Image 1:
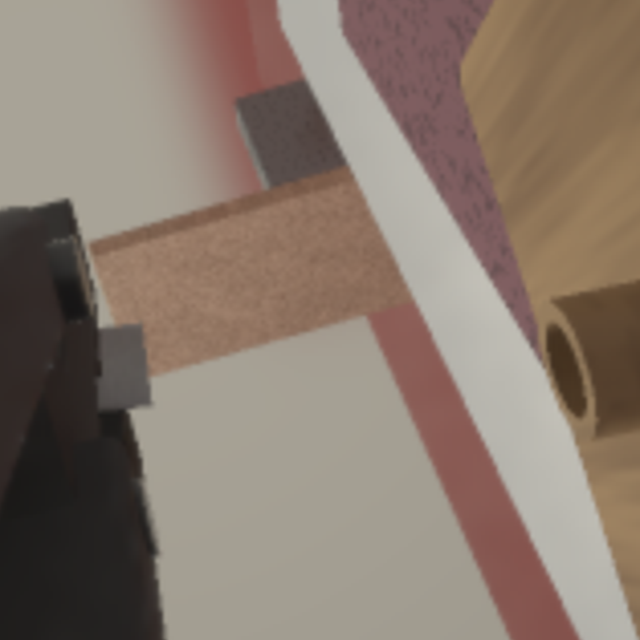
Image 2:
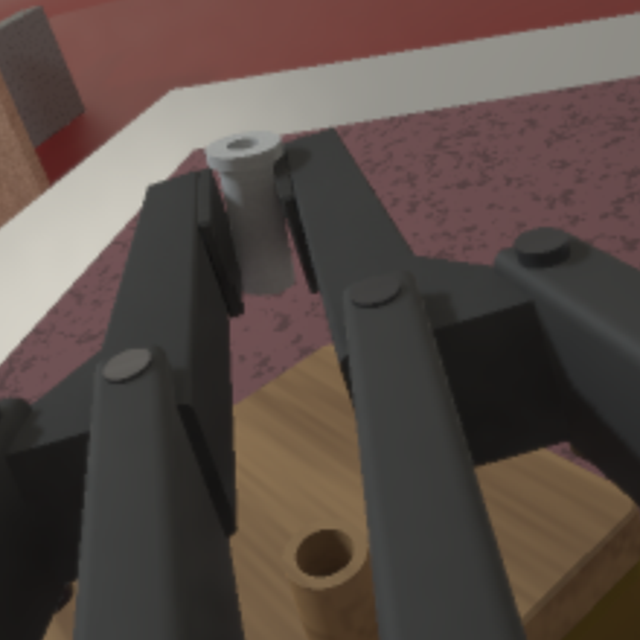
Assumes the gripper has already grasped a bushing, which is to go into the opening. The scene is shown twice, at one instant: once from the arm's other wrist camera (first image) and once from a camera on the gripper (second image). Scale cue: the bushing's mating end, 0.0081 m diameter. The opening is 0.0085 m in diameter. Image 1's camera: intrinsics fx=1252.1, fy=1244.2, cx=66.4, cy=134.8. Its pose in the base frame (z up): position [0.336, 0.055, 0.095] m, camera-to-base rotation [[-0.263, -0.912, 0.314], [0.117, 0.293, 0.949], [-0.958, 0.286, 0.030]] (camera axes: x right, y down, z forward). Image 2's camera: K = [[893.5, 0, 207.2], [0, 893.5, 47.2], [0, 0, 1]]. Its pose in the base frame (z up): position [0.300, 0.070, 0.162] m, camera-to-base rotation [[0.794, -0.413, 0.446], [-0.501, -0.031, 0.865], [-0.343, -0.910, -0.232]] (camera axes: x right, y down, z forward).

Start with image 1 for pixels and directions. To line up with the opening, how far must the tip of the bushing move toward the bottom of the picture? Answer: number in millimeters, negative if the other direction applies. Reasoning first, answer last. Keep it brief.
Tip at (147, 364), opening at (565, 370)
Gap along the axis ≈ 35.3 mm
Pushed straight in, it lands at (507, 287)
Its miss has a component of 93.2 px toward the top of the picture
Scale that way ≈ 11.25 px/mm
Offset = 93.2 / 11.25 = 8.3 mm
=> +8.3
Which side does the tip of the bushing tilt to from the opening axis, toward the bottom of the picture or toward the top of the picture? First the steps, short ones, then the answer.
Tip at (147, 364)
10 mm back along its center line: (45, 375)
If it were straight, that would be at (47, 385)
The difference has a component of 10.2 px toward the top of the picture
At about 10.36 px/mm, that's 10.2 / 10.36 = 1.0 mm
Its tail end leans asin(1.0 / 10) = 6° that way, so its tip points toward the bottom of the picture
=> down
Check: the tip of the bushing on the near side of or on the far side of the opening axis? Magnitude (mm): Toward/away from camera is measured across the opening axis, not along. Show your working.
Image 1: tip at (147, 364), opening at (565, 370)
Image 2: tip at (268, 282), opening at (324, 552)
Let g be the gap along the axis, d the offset away from image 1's camera, and s the offset downward in image 1
s ≈ -8.3 mm
In image 1 it looks 36.8 mm out along the axis: 0.96 g + 0.27 d + 0.01 s = 36.8
In image 2 it looks 35.0 mm out along the axis: 0.75 g + 0.62 d - 0.23 s = 35.0
Solving: g = 35.5 mm, d = 10.5 mm
=> 10.5 mm to the far side
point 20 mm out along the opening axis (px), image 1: (336, 418)
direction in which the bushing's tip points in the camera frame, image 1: [0.99, -0.12, -0.03]
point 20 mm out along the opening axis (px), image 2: (286, 431)
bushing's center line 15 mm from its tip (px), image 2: (251, 187)
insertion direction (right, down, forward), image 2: [0.29, 0.94, 0.20]
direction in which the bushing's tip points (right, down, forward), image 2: [0.18, 0.96, 0.20]
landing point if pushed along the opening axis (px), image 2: (330, 483)
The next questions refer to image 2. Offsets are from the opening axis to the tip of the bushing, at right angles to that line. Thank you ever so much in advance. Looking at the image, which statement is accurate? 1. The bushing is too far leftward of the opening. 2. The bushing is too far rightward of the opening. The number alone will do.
2
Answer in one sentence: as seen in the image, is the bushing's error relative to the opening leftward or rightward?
Its error is rightward.
